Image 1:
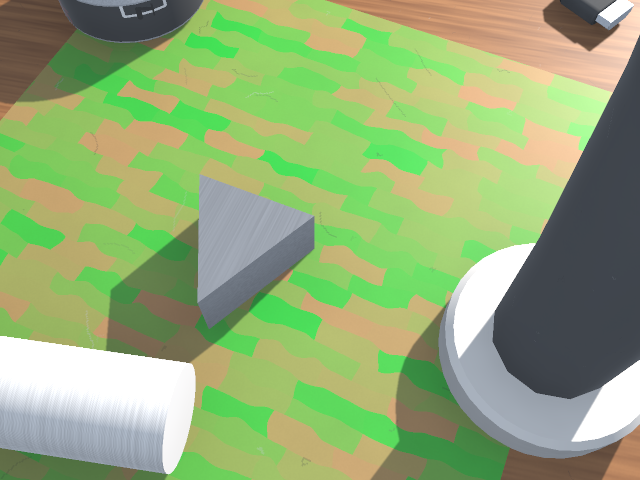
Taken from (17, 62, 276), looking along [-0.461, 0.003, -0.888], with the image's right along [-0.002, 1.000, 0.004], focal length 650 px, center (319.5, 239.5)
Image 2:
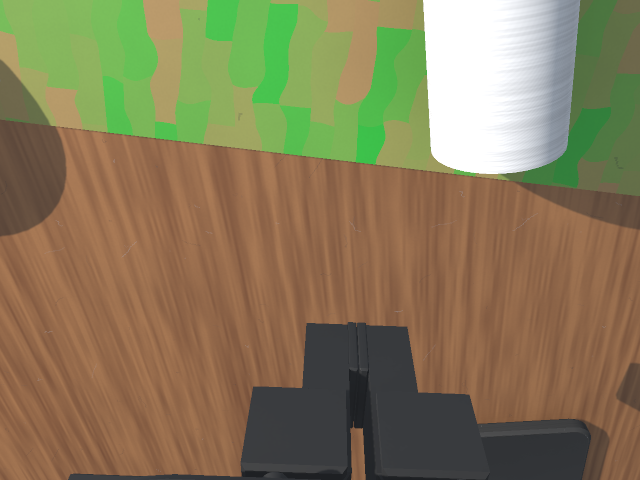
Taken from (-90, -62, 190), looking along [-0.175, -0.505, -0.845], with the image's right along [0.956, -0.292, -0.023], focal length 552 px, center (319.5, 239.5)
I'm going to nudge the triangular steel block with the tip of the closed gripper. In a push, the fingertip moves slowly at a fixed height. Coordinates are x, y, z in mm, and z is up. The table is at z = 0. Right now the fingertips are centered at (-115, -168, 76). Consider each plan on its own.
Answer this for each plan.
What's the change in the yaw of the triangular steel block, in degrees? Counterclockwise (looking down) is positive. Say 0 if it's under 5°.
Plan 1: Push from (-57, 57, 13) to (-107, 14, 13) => -53
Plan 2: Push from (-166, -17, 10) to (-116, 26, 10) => -22
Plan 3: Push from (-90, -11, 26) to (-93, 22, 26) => 37
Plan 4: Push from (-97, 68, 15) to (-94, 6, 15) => -23
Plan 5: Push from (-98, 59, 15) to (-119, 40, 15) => 32
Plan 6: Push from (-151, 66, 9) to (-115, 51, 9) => -42
